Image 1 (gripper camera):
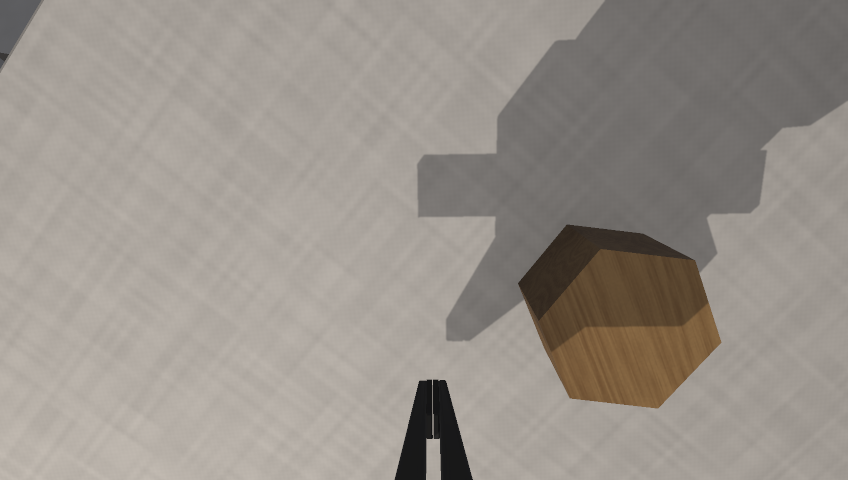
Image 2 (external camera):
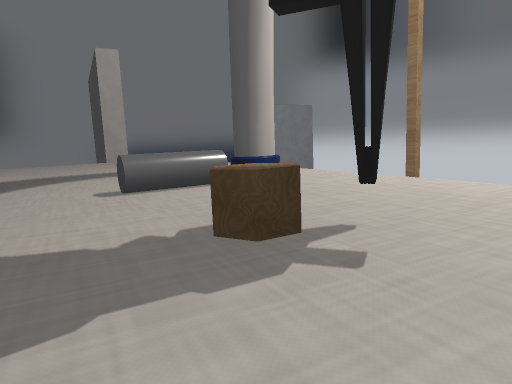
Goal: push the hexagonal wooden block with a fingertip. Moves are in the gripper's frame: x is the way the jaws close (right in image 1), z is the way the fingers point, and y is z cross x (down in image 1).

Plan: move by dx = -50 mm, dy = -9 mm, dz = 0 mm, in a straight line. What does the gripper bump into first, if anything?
Nothing
